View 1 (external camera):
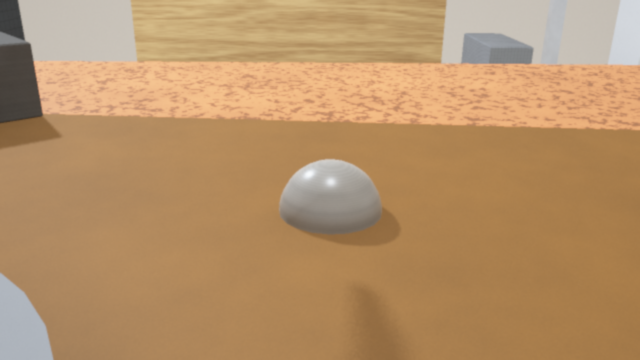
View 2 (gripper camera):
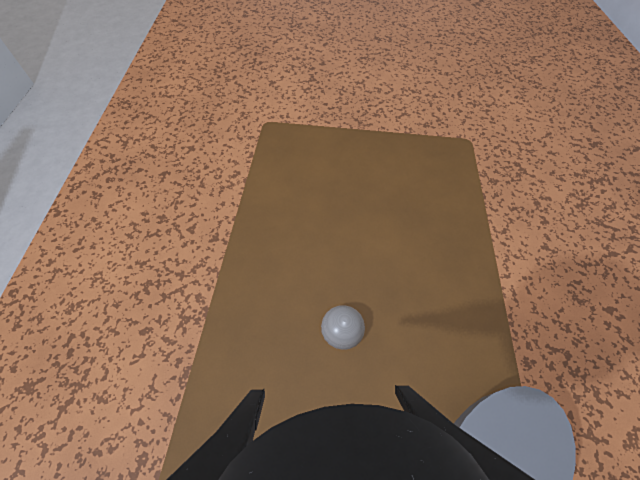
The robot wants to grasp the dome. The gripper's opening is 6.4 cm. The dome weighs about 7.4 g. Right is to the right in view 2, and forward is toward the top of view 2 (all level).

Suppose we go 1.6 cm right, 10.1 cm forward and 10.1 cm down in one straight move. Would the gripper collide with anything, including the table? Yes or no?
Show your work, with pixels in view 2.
Path of the gripper's tip: (330, 391) to (340, 288)
Height above the table: 9.6 cm to -0.4 cm
After 13.6 cm, a finger hits the table at (303, 294).
Answer: Yes
